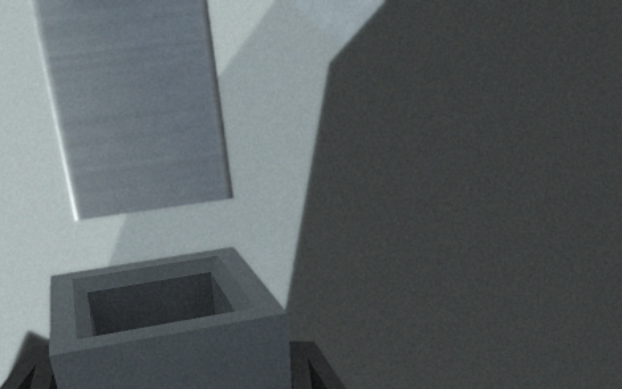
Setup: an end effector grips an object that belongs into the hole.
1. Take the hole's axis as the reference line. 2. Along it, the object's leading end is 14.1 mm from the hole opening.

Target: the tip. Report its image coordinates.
(156, 208)
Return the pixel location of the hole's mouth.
(156, 292)
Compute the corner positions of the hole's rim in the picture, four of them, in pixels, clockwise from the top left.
(84, 281), (209, 260), (238, 305), (90, 331)
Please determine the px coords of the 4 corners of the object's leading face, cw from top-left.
(72, 221), (92, 216), (223, 197), (235, 198)
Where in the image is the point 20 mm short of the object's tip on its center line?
(129, 45)
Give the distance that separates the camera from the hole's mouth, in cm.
10.4 cm
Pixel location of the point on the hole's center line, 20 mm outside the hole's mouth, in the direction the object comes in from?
(134, 157)
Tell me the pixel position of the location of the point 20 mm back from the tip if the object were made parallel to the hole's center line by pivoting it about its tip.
(131, 41)
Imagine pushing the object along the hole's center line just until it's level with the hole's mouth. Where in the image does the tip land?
(171, 304)
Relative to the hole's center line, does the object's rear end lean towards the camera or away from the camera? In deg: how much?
away, 13°
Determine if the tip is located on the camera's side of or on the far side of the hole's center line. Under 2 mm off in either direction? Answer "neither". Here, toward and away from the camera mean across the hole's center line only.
camera's side
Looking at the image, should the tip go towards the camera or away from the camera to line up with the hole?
away
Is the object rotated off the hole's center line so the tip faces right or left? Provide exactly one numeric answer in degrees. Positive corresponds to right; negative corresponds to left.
1
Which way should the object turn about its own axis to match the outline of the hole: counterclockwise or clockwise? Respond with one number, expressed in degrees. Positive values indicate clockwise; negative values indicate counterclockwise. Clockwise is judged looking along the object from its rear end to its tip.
-7
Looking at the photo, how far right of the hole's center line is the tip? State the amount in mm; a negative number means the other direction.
1.9
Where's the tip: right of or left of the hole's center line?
right
